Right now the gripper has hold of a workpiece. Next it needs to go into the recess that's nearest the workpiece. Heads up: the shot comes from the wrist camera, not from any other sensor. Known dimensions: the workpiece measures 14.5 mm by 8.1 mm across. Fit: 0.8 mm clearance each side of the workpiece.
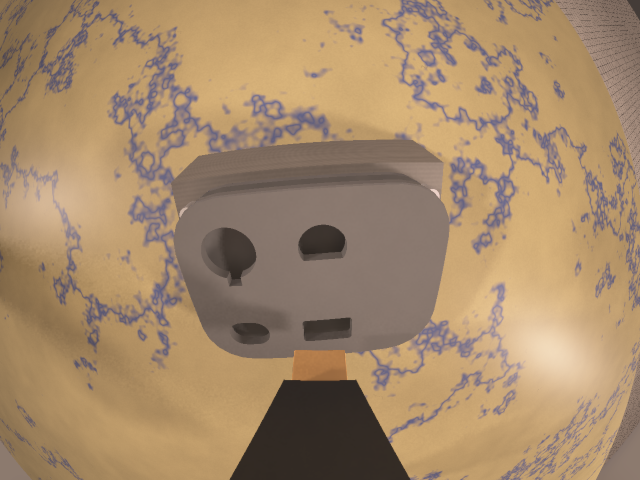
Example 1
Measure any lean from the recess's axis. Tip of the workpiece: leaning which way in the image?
Right
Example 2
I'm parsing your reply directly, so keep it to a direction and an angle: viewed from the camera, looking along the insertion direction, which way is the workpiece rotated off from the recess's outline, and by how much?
clockwise 3.3°
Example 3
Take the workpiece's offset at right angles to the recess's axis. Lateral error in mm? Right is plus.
-3 mm
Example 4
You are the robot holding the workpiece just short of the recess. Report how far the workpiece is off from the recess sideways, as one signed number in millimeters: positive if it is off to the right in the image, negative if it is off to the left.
-3 mm
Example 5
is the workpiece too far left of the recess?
yes
